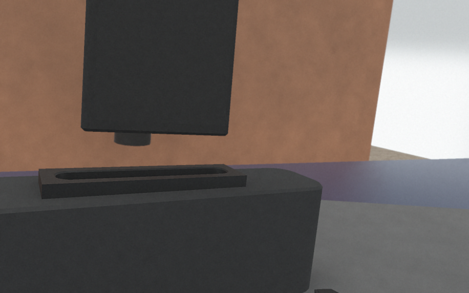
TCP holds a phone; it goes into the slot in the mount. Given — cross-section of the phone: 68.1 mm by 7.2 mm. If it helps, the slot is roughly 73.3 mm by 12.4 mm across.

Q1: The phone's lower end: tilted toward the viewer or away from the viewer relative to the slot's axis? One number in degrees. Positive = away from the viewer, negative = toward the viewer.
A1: -4

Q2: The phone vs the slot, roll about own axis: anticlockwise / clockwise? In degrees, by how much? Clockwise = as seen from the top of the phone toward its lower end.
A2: Anticlockwise, 4°

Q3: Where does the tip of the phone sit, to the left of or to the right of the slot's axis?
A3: Right

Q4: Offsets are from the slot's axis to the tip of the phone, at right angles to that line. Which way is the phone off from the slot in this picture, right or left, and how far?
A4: Right, 4 mm

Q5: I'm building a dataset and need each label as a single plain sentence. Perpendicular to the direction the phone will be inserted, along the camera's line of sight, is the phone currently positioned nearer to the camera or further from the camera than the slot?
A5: It is positioned further from the camera.
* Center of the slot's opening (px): (149, 172)
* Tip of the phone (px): (161, 133)
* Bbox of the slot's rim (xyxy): [55, 167, 226, 178]
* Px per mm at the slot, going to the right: 2.4
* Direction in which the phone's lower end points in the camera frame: [-0.08, 0.99, 0.10]
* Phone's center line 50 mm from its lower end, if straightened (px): (168, 16)
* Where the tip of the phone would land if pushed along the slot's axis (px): (159, 168)
